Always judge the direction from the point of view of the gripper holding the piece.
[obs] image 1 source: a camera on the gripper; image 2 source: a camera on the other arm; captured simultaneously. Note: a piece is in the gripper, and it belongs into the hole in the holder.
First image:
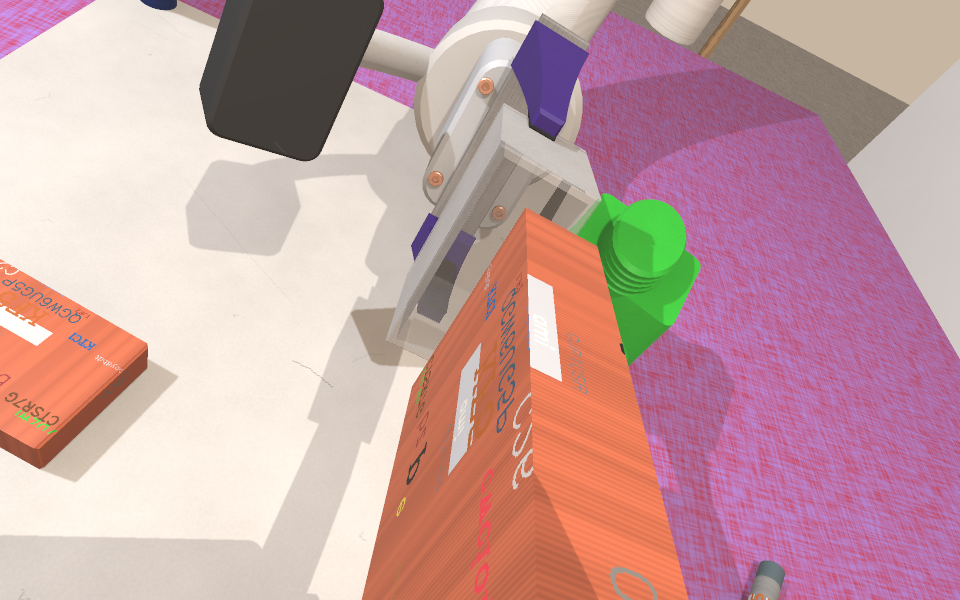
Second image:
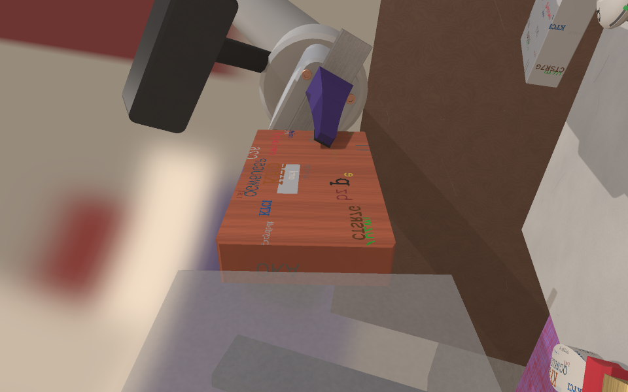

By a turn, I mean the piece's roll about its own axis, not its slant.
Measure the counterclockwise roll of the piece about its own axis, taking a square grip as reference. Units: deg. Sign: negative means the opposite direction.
-28

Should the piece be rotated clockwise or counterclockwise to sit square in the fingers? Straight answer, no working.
Counterclockwise
